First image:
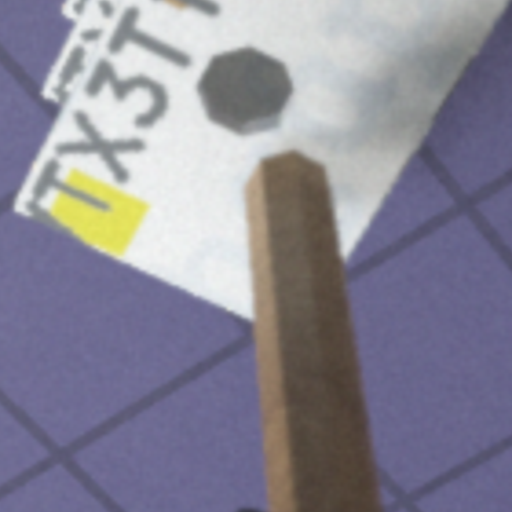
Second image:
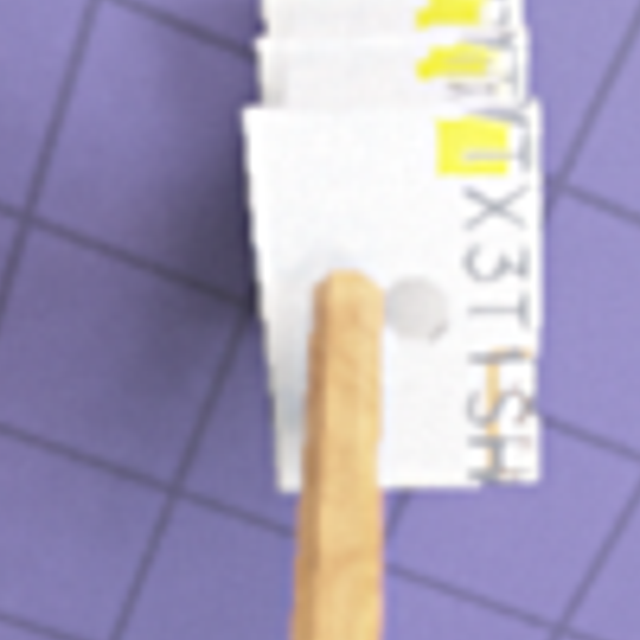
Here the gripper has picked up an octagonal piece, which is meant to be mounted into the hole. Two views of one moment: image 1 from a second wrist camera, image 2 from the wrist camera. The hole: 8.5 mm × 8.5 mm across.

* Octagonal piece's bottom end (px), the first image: [288, 192]
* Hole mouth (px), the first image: [246, 91]
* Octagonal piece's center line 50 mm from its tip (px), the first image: [320, 459]
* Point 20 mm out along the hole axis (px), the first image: [233, 206]
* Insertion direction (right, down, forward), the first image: [0.00, -0.65, 0.76]
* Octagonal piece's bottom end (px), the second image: [348, 299]
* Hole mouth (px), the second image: [413, 313]
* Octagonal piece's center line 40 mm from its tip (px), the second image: [339, 553]
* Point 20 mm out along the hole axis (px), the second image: [415, 401]
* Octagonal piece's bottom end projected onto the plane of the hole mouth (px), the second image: [348, 277]
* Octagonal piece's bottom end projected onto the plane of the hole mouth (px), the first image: [290, 162]
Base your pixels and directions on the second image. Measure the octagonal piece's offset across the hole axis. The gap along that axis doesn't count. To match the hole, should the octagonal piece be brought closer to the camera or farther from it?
Farther
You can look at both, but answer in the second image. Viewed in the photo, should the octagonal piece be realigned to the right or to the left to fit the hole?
Right
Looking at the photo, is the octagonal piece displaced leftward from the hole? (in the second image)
Yes
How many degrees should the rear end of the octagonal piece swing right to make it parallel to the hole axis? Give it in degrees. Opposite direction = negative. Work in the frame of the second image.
0
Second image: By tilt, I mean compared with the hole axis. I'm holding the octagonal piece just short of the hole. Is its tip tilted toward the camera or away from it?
Toward the camera.
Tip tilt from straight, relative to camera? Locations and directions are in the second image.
9° toward the camera.
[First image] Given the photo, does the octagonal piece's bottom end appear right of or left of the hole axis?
Right
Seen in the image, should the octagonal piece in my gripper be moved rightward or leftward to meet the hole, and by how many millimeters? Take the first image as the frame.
Leftward, 5 mm
